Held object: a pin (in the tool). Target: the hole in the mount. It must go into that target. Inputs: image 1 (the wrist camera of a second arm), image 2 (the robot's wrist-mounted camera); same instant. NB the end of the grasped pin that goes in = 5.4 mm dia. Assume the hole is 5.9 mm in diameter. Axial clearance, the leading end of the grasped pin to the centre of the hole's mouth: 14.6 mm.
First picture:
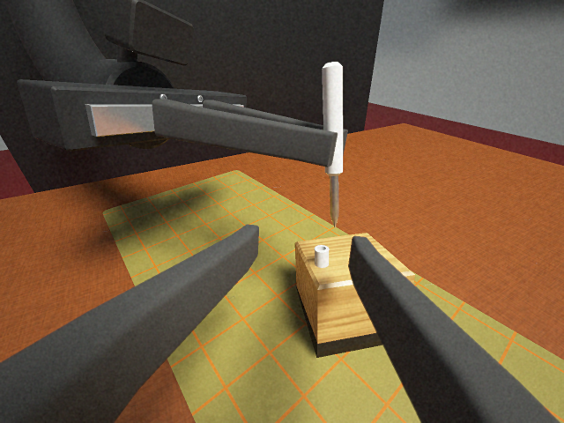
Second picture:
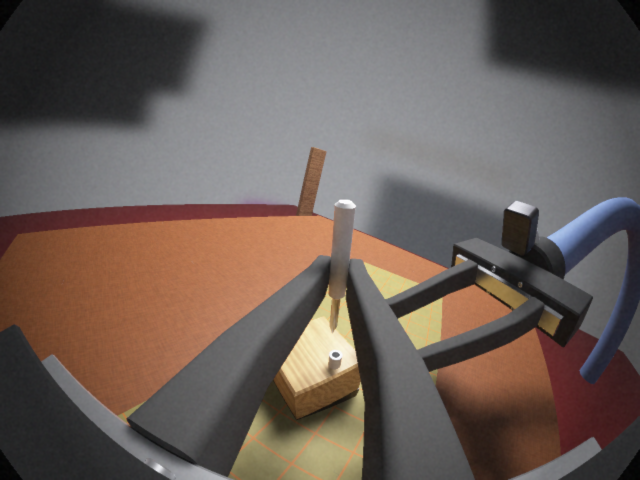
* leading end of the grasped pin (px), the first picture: (334, 227)
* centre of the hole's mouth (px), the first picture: (321, 248)
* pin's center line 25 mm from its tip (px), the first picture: (334, 189)
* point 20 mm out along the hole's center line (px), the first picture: (321, 220)
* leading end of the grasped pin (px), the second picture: (332, 333)
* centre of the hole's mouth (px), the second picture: (335, 354)
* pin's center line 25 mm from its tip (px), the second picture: (335, 307)
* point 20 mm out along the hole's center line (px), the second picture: (338, 336)
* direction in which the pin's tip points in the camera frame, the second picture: [-0.04, 0.90, 0.43]
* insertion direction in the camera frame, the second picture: [-0.04, 0.92, 0.40]
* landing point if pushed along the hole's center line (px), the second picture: (330, 346)
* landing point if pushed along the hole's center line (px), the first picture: (334, 247)
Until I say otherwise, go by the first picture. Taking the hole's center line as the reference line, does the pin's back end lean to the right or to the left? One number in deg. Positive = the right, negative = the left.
-2
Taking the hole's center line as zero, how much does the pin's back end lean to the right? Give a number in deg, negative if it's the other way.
-2
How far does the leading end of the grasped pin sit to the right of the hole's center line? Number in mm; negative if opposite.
8.3
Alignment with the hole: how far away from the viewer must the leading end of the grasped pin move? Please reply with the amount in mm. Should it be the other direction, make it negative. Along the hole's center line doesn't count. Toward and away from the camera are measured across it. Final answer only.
-1.6
